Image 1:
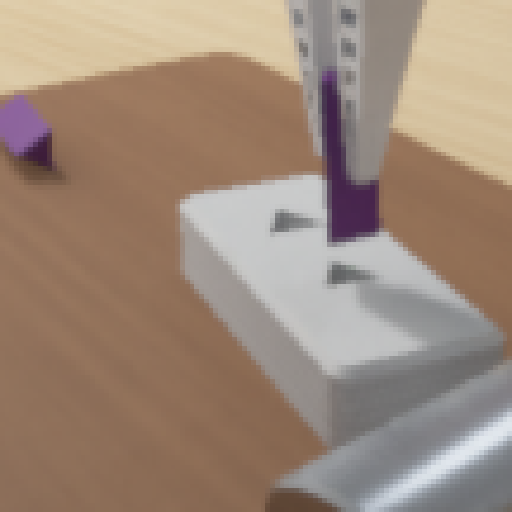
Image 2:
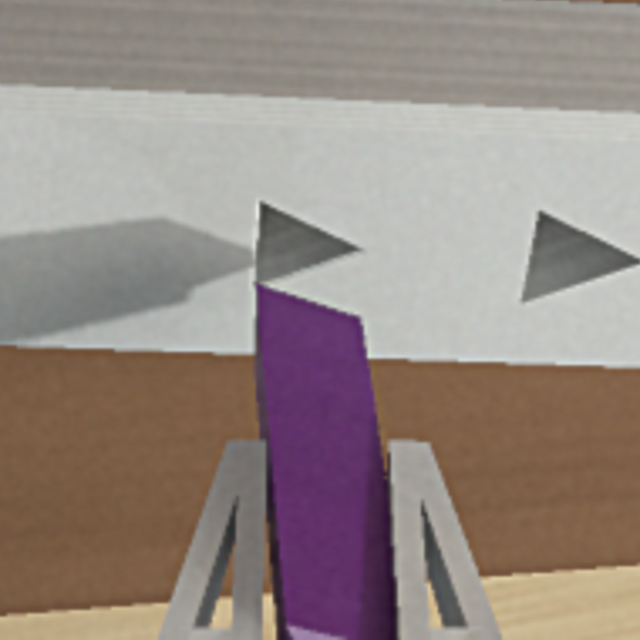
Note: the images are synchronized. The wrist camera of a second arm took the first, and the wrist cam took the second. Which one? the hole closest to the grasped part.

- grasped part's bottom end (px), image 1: (346, 237)
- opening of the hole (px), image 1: (346, 274)
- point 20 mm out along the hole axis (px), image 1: (346, 167)
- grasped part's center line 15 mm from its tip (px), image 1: (343, 153)
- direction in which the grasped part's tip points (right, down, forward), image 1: [0.00, 0.96, 0.28]
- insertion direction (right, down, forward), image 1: [-0.06, 0.93, 0.36]
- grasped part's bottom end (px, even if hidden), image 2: (290, 317)
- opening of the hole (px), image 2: (291, 248)
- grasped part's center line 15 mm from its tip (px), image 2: (308, 483)
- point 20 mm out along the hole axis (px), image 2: (288, 457)
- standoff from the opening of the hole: 7 mm
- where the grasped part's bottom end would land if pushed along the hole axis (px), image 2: (291, 248)
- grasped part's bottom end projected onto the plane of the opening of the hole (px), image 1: (346, 274)

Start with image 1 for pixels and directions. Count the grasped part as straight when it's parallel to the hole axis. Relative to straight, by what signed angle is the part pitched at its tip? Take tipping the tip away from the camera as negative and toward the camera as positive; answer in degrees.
+5°

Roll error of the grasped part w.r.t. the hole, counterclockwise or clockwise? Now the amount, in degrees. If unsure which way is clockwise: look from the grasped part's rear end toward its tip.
2° counterclockwise
